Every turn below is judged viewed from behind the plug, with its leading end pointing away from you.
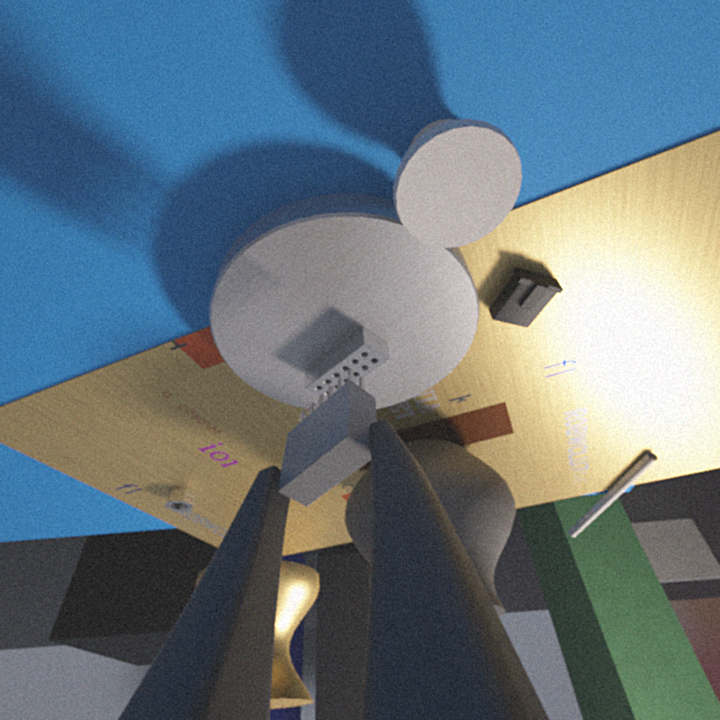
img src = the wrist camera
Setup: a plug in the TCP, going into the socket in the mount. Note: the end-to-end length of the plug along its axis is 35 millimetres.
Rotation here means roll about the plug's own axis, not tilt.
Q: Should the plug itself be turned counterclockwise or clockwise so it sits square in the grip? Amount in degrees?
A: Clockwise, 17.5°

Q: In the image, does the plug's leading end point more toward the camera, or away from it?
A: Away
